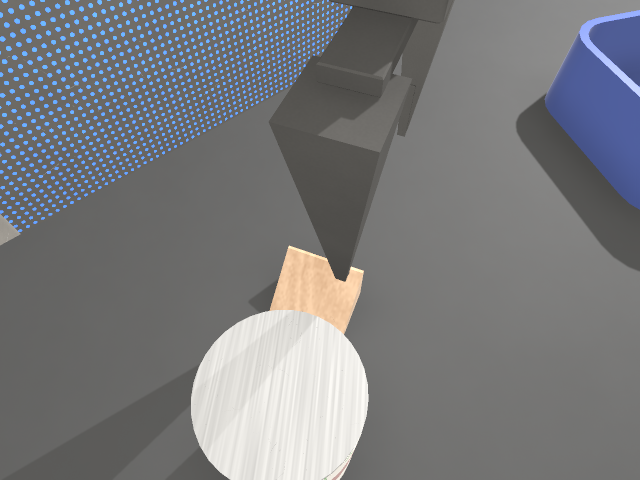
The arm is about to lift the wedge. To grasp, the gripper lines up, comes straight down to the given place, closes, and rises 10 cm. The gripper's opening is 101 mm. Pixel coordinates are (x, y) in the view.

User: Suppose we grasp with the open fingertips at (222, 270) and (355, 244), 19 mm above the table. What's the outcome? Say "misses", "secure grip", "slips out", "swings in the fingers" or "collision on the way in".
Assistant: slips out
